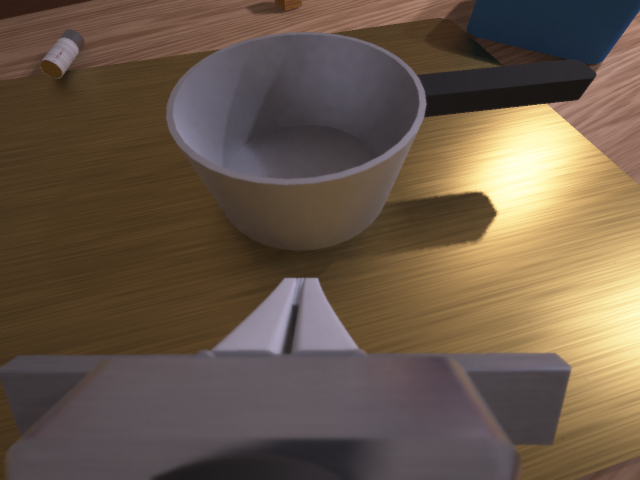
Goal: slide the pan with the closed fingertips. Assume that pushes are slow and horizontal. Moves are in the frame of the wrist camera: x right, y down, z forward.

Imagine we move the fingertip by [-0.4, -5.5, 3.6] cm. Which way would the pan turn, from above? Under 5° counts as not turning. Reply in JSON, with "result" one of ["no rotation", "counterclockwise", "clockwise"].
{"result": "no rotation"}

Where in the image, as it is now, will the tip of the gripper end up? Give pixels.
[297, 180]
